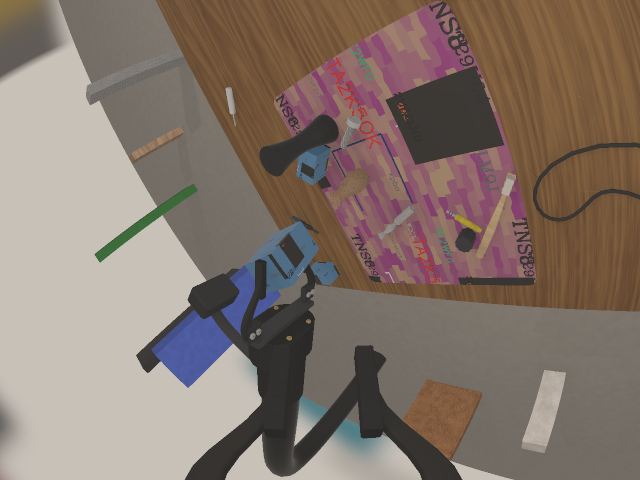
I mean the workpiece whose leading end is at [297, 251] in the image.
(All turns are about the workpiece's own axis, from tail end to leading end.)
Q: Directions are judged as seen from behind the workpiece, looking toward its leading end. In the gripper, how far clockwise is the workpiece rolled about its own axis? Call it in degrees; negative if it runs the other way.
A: 16

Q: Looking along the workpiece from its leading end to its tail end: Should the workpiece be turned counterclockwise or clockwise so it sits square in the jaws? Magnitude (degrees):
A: clockwise, 16°

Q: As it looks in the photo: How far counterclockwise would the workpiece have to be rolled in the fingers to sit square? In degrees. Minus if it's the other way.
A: -16
